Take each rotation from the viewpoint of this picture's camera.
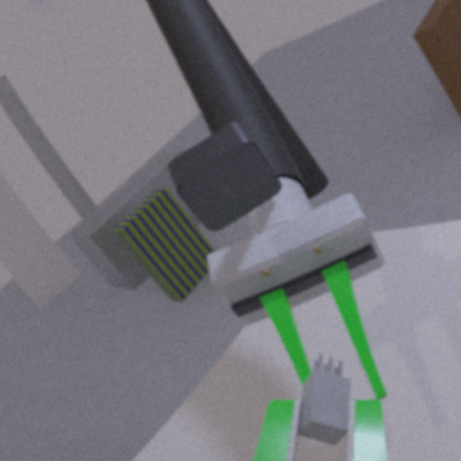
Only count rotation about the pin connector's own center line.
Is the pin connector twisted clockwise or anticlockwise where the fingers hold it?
clockwise

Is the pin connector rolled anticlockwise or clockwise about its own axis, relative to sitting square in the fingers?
clockwise
